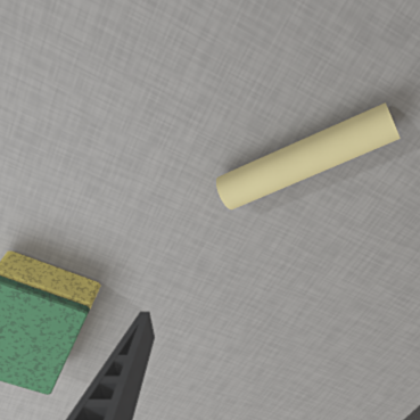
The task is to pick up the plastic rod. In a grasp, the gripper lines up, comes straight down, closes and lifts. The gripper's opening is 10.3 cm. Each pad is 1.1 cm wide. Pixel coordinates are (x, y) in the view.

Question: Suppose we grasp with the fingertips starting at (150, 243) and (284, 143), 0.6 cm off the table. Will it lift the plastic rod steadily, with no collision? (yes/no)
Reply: no
